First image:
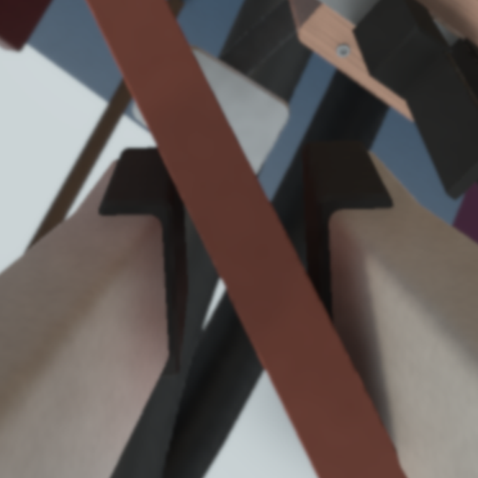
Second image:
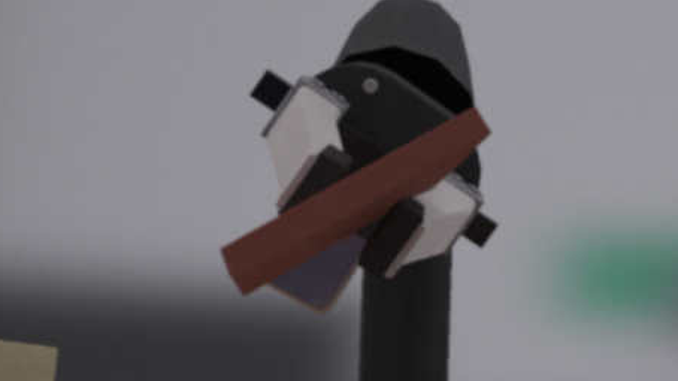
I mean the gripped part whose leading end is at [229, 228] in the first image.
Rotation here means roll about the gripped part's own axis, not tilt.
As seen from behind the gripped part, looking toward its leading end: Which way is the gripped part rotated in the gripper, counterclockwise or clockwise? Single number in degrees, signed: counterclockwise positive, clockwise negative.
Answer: +25
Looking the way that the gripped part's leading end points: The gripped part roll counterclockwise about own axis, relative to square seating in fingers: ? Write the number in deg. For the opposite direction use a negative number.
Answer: +25
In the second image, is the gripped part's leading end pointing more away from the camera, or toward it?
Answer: Toward
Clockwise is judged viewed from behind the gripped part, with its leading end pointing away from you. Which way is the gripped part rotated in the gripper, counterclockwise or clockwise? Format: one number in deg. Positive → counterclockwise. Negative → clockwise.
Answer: +25
